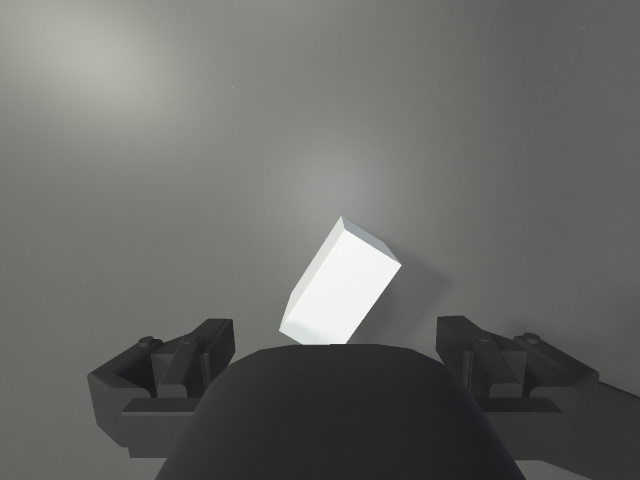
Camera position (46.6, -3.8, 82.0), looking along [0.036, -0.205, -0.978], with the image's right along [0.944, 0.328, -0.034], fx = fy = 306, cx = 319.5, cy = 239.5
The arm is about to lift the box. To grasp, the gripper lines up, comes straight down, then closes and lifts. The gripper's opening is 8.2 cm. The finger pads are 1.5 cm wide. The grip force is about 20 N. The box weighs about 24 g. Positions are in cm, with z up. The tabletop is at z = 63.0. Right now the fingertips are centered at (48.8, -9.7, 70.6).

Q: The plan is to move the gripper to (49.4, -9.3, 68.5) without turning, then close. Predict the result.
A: The fingers miss it, and close on air.

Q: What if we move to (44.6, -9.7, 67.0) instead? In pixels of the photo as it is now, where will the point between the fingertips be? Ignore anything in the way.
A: (255, 273)

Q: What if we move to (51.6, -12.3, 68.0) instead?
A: (368, 368)

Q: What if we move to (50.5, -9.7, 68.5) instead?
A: (367, 323)

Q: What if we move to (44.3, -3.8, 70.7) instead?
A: (271, 152)
